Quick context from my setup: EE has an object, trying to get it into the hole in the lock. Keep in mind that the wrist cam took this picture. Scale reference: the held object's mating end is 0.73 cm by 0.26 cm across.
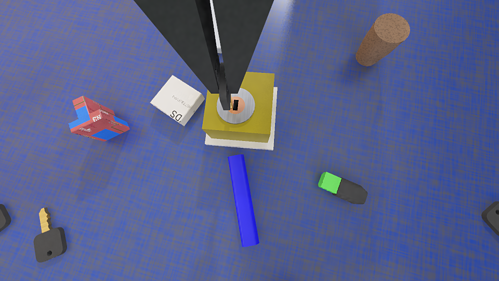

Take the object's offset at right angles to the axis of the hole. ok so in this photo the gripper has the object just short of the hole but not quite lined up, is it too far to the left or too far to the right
too far to the left
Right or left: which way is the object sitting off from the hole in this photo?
left
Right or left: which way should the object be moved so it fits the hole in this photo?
right
